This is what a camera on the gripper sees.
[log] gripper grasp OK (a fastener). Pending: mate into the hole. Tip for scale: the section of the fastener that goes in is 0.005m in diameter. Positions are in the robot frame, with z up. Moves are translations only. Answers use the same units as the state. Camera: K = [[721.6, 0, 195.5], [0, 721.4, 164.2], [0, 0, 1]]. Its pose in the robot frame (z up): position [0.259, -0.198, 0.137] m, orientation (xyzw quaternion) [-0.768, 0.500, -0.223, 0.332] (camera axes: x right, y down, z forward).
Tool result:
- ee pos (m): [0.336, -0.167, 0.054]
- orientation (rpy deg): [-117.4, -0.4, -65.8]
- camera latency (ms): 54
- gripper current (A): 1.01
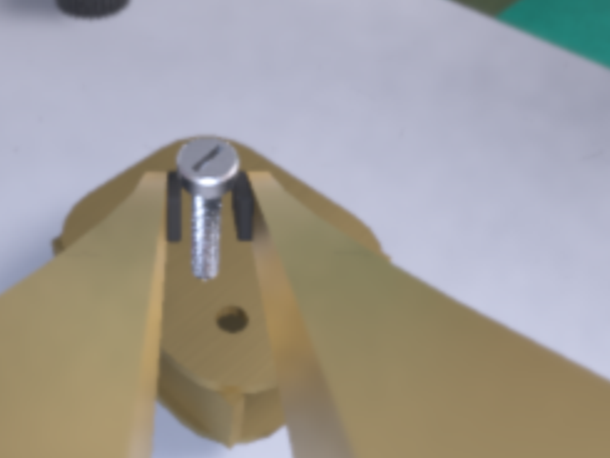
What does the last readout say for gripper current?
1.01 A
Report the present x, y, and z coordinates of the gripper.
[0.336, -0.167, 0.054]
